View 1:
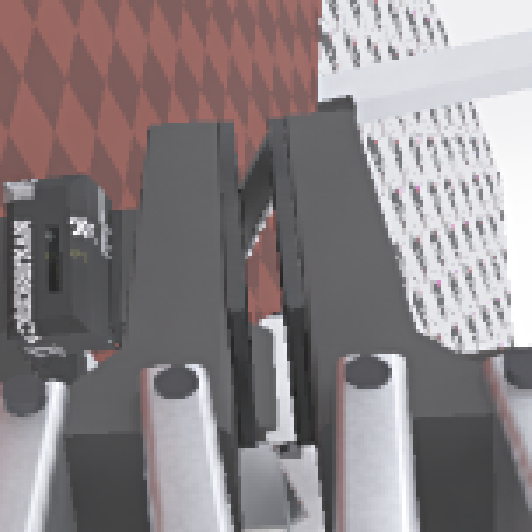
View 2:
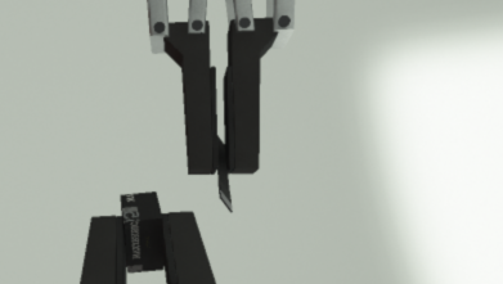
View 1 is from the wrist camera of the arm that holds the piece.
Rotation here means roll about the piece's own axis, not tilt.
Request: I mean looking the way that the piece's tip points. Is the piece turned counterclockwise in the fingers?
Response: no
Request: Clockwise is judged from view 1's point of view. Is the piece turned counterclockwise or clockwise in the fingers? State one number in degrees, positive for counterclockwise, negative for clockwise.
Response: -31
